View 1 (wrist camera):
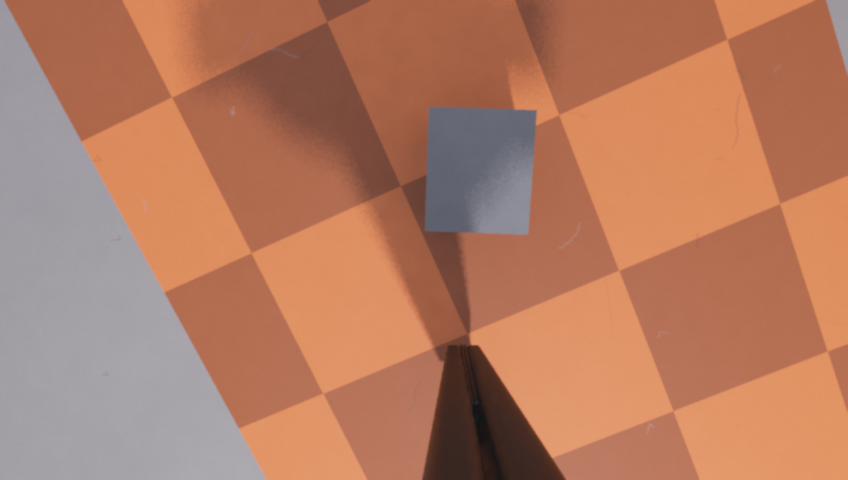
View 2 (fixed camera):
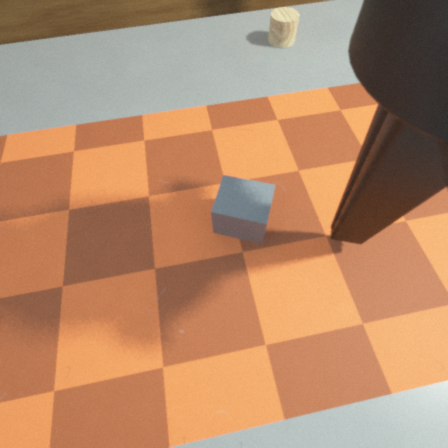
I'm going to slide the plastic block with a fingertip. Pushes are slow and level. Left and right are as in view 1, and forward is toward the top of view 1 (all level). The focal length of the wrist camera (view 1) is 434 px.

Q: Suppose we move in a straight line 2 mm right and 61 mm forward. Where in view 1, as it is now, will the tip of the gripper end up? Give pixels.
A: [472, 183]

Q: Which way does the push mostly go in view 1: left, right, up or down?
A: up

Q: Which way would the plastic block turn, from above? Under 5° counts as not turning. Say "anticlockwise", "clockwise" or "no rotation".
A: no rotation

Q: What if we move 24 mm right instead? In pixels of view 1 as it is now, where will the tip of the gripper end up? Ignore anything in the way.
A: [535, 370]

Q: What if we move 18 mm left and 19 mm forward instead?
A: [406, 313]

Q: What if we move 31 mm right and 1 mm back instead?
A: [557, 373]

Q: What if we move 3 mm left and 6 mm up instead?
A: [455, 378]

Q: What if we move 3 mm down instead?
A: [462, 366]

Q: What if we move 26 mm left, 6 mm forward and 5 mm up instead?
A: [381, 360]
